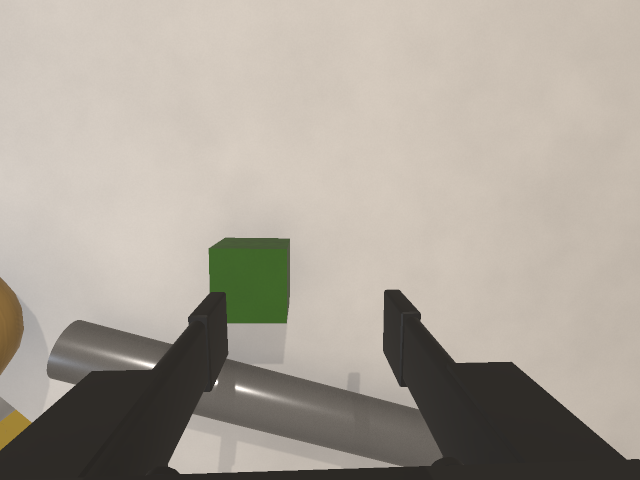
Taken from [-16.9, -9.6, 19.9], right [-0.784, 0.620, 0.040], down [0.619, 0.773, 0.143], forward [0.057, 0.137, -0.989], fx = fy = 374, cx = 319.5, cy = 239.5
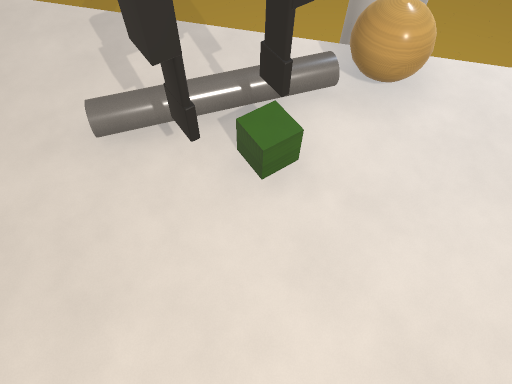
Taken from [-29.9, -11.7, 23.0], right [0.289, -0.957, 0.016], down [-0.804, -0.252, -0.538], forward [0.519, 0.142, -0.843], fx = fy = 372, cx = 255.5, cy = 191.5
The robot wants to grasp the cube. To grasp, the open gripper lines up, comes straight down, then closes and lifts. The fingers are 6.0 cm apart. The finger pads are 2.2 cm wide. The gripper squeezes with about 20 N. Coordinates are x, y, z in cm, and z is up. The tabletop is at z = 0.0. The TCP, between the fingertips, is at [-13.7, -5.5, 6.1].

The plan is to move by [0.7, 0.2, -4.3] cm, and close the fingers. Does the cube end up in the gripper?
No
